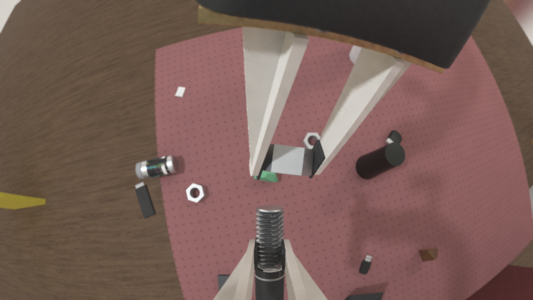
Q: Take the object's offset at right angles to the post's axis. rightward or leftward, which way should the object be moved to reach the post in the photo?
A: leftward
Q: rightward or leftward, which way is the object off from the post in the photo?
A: rightward
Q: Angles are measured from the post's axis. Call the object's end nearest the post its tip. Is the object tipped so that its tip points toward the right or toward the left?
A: Its tip points toward the left.
